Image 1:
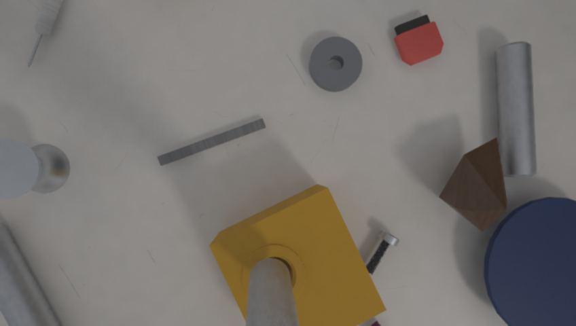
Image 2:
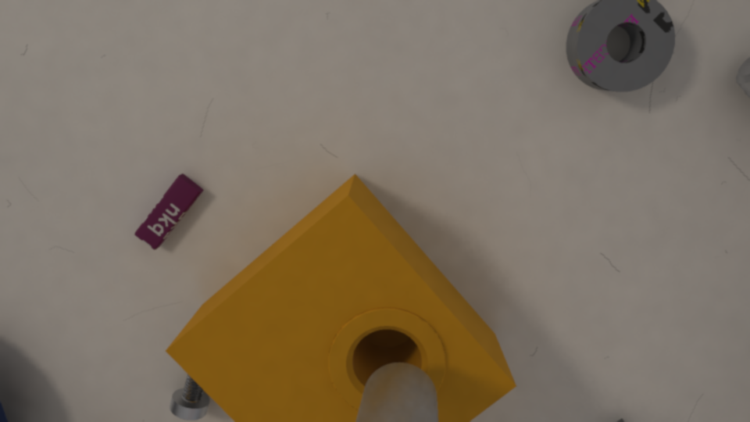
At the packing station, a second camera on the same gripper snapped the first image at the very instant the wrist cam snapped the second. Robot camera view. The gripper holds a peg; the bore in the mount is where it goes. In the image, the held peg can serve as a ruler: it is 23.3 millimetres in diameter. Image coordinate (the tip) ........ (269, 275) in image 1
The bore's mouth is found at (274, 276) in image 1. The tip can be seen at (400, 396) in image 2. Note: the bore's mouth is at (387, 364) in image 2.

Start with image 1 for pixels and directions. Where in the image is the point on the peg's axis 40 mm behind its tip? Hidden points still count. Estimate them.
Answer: (271, 316)

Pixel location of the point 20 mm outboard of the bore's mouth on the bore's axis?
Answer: (274, 288)

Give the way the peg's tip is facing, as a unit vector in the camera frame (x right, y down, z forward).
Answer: [-0.08, -0.13, 0.99]

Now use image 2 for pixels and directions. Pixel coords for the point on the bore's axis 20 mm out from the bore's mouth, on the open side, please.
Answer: (386, 393)

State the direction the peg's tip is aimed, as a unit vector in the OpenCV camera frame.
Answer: [0.08, -0.08, 0.99]

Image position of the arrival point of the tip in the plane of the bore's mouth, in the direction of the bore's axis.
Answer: (399, 376)

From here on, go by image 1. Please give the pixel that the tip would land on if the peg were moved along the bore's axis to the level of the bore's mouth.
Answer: (269, 268)

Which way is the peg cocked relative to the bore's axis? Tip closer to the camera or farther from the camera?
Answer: closer

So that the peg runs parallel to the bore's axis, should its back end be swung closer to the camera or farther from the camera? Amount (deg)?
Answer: closer, 8°

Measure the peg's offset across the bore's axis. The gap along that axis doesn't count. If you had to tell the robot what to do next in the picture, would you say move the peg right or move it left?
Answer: I'd say move it right.

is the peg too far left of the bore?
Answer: yes

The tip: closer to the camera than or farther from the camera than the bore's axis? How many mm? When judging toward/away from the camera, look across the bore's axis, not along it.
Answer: closer, 5.3 mm

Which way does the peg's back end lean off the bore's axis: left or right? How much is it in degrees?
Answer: right, 1°

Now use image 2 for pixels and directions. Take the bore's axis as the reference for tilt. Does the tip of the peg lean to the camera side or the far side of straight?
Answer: It leans to the far side, by 7°.

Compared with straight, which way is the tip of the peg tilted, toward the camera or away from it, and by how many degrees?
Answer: Away from the camera, 7°

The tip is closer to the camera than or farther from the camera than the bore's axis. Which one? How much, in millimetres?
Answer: farther, 4.4 mm

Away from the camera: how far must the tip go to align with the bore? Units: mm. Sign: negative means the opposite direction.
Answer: -4.4
